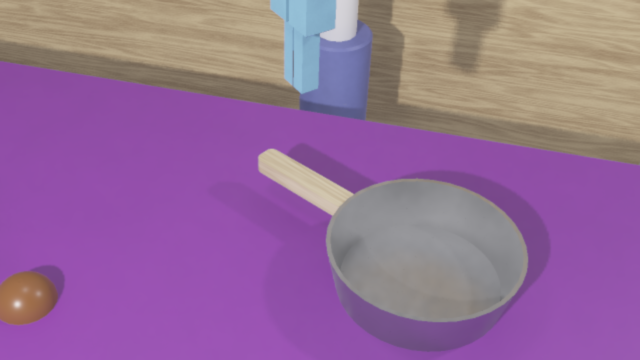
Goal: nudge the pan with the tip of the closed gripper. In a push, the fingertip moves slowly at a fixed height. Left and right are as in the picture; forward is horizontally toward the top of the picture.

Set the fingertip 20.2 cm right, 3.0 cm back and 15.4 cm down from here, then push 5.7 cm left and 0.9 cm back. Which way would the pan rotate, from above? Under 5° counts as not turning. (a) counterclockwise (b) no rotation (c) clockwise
c
